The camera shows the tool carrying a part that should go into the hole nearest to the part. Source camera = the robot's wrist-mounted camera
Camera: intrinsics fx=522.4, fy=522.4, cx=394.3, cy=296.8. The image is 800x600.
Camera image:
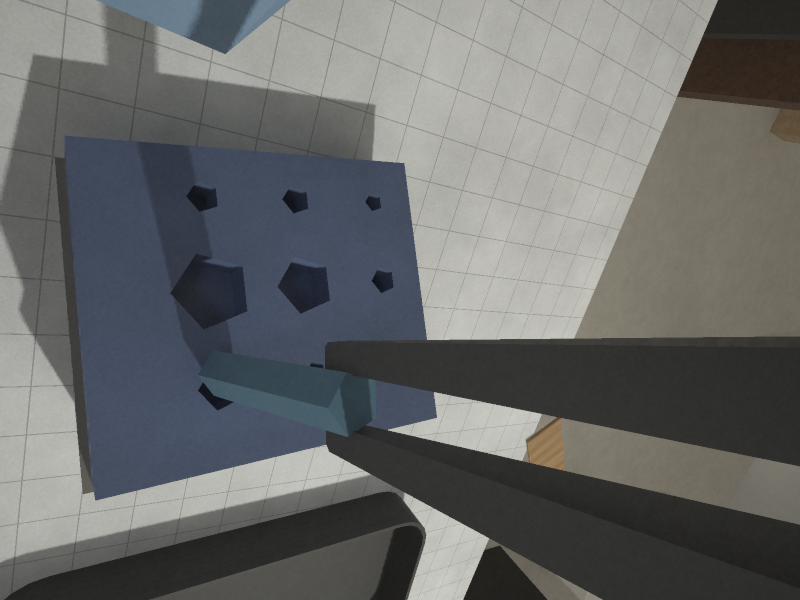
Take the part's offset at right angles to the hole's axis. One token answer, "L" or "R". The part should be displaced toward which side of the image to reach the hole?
R

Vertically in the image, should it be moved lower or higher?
Lower

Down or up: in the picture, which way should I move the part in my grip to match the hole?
down

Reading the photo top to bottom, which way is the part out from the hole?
Toward the top

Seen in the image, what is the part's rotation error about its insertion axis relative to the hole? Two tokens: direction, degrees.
clockwise 3

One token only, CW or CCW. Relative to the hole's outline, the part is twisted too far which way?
CW

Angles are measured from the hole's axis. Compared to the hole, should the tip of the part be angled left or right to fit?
Right.

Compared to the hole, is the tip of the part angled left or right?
Left.

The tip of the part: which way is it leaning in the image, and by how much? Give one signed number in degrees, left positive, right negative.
12°

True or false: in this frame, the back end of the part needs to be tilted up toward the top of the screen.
True

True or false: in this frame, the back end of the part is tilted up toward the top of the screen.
False

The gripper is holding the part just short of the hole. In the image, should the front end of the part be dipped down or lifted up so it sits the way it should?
down
